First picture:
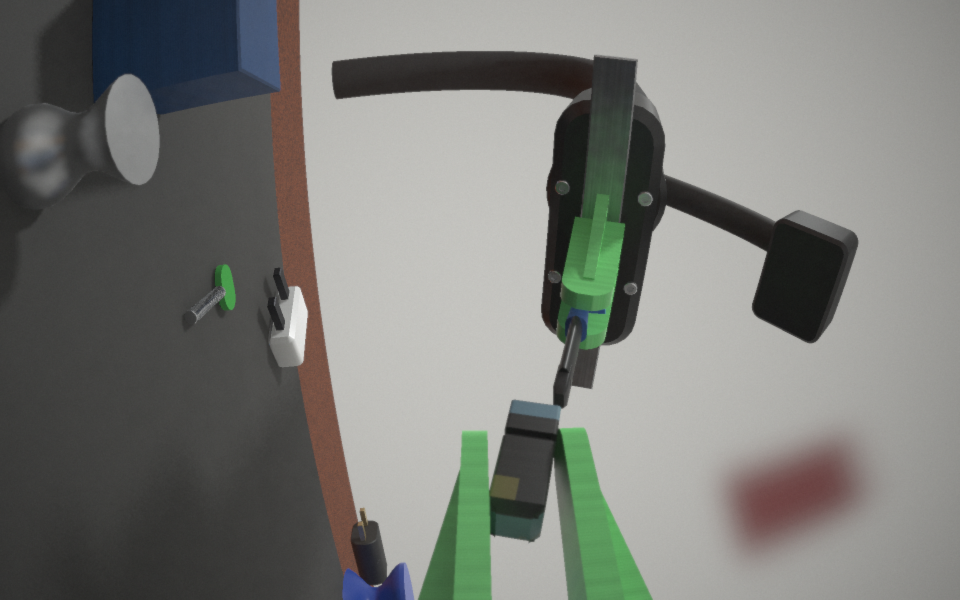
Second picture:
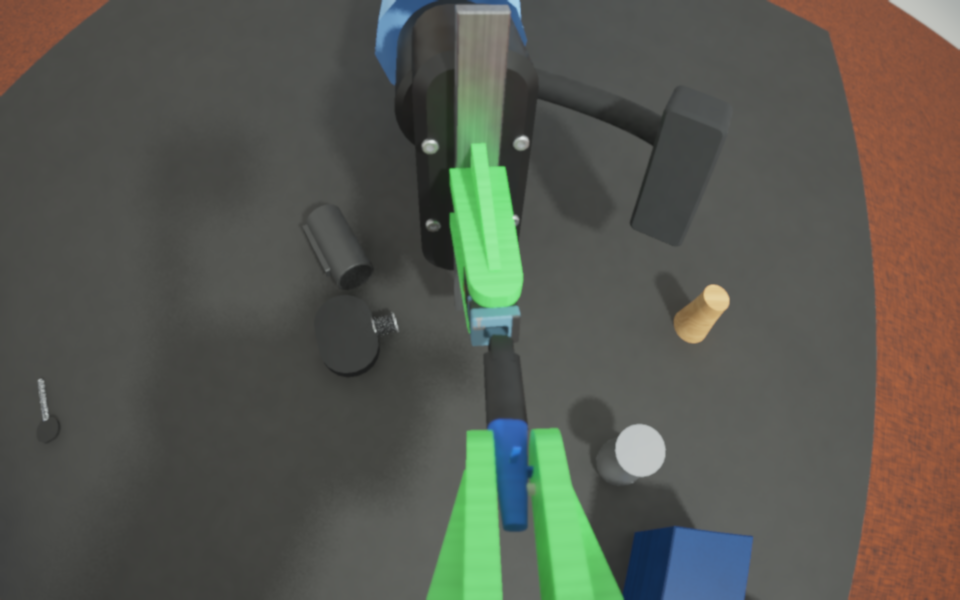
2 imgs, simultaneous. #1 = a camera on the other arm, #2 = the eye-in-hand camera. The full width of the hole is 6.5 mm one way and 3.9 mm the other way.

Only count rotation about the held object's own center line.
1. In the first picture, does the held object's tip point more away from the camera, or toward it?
toward
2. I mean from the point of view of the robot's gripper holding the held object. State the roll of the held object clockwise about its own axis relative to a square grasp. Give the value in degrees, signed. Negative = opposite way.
+6
